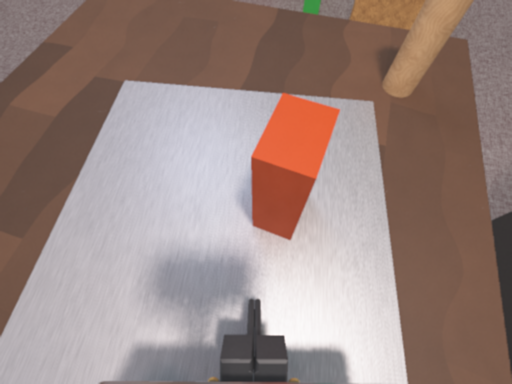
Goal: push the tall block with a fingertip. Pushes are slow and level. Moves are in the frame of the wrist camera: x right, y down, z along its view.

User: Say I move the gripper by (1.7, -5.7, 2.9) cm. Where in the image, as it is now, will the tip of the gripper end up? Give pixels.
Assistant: (277, 222)

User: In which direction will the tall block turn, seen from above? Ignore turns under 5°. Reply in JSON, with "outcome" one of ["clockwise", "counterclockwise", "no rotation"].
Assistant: {"outcome": "no rotation"}
